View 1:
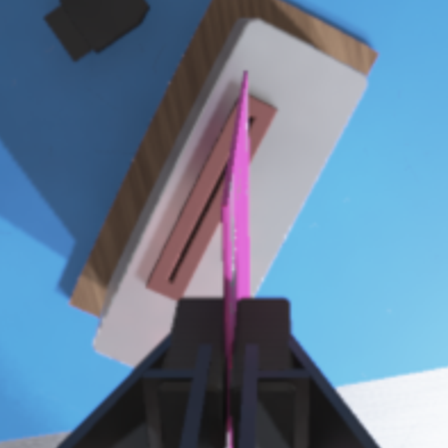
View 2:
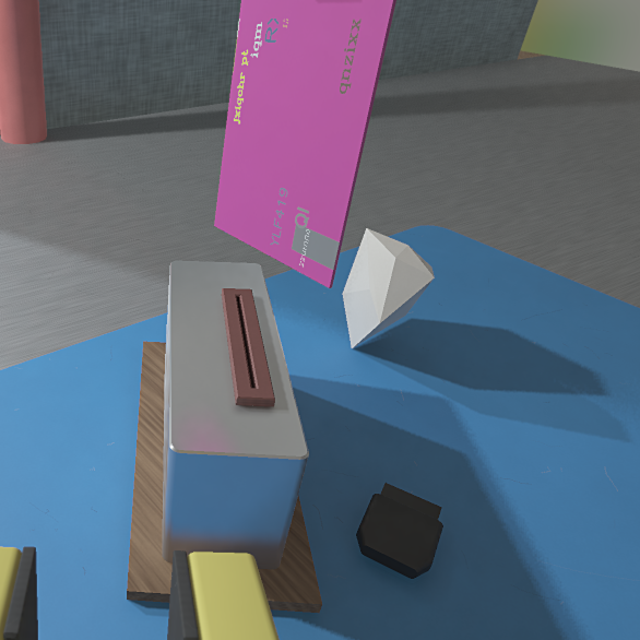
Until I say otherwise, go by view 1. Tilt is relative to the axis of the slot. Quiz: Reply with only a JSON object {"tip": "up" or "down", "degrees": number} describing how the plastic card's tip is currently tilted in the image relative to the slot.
{"tip": "up", "degrees": 6.6}

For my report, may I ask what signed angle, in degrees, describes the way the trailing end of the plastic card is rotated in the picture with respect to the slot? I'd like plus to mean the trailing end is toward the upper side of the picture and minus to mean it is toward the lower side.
-6.6°

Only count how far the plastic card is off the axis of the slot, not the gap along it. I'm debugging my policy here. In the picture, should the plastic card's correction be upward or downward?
Downward

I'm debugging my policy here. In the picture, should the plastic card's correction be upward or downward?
Downward

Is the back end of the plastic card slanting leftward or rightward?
It slants leftward.

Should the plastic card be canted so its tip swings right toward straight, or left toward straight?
Left

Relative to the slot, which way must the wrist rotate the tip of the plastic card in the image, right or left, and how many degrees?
Left, 5.7 degrees

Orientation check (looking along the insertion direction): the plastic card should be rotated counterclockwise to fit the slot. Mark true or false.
False

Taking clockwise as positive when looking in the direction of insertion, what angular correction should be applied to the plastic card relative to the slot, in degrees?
27.6°

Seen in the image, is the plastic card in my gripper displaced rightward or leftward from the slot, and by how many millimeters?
Rightward, 8 mm

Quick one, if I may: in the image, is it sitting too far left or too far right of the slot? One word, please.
right
